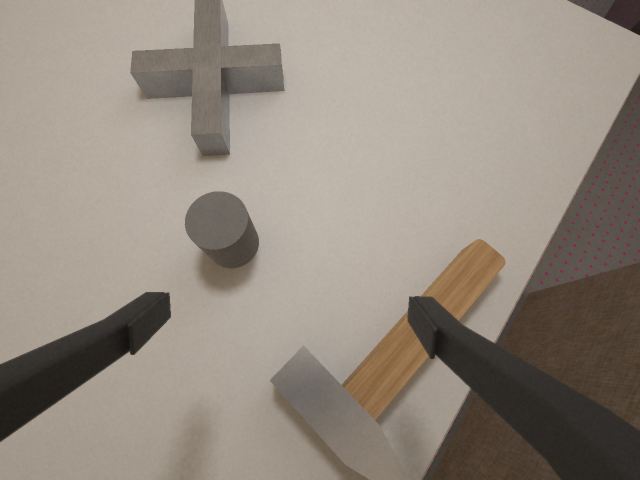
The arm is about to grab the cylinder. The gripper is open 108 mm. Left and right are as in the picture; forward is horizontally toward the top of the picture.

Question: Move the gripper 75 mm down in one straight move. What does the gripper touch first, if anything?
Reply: Nothing
